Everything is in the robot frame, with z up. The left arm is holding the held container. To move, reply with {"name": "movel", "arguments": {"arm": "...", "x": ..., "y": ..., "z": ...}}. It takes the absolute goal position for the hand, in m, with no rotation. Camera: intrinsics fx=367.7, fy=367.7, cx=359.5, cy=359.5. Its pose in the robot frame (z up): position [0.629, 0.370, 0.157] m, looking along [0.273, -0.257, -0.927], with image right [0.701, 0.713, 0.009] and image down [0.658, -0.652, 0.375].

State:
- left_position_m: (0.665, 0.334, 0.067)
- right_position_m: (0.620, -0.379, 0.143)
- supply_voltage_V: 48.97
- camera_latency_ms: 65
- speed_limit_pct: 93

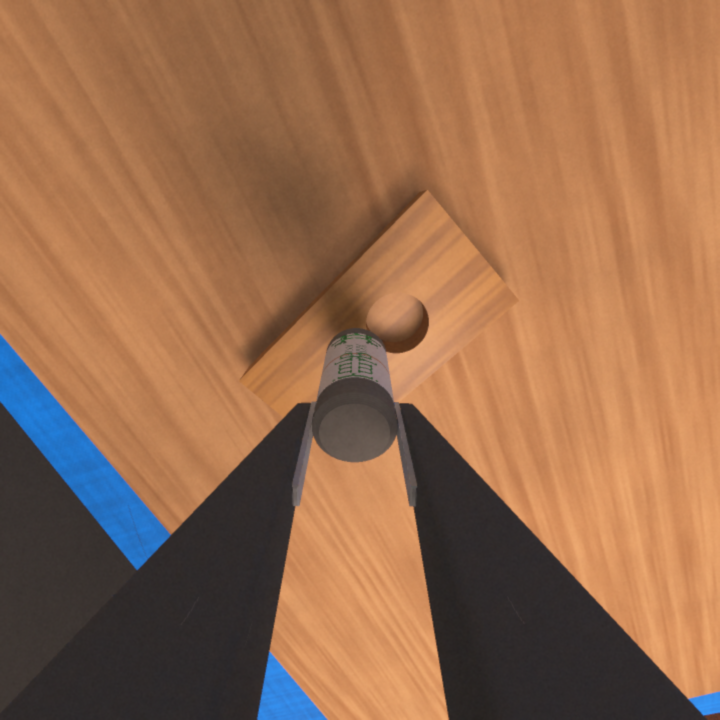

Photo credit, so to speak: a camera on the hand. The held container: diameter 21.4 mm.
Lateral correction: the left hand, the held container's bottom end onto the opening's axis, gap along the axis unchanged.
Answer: {"name": "movel", "arguments": {"arm": "left", "x": 0.672, "y": 0.350, "z": 0.067}}
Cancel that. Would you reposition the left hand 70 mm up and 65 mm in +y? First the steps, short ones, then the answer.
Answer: Now at (0.665, 0.334, 0.067)
Move by (0.000, 0.065, 0.070)
x: 0.665 + 0.000 = 0.665
y: 0.334 + 0.065 = 0.399
z: 0.067 + 0.070 = 0.137
=> {"name": "movel", "arguments": {"arm": "left", "x": 0.665, "y": 0.399, "z": 0.137}}
